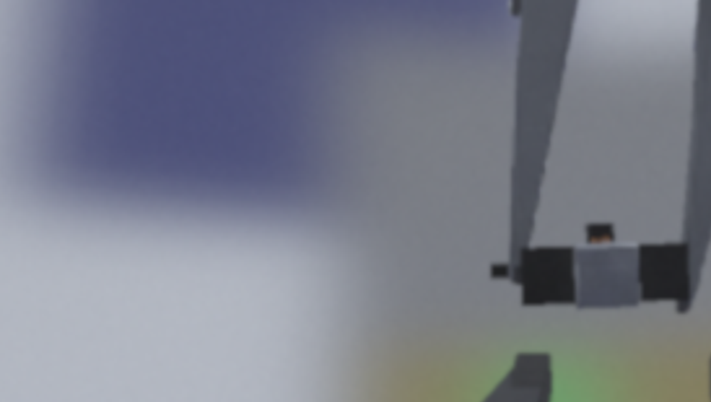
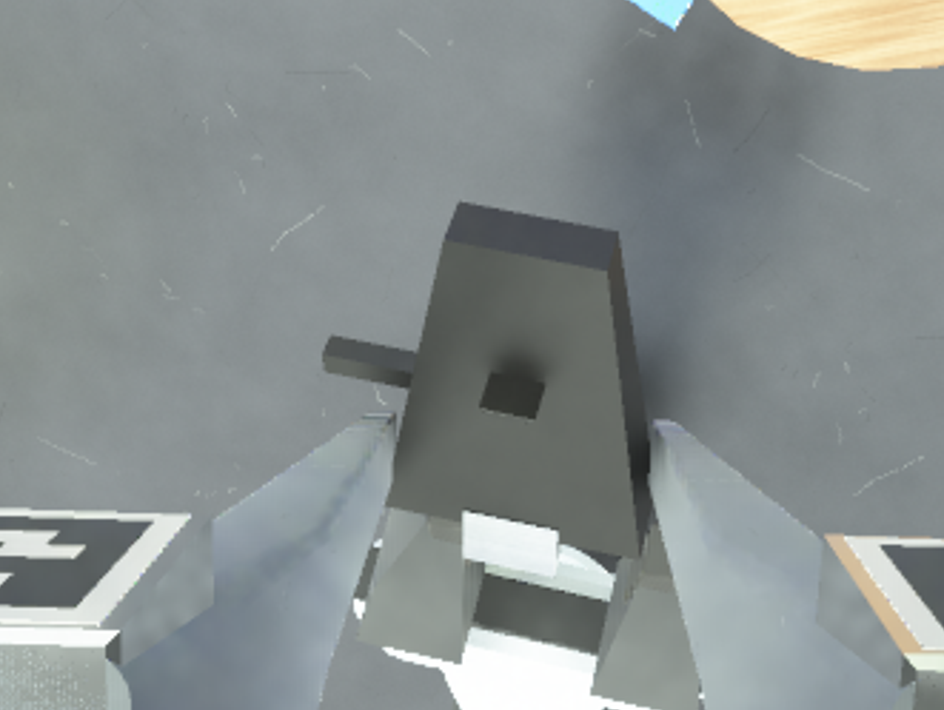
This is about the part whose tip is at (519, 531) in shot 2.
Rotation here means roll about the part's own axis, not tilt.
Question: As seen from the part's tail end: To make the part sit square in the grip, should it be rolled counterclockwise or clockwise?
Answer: Counterclockwise
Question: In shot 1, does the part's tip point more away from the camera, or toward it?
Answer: Toward
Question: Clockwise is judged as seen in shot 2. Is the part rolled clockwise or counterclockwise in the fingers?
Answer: Clockwise
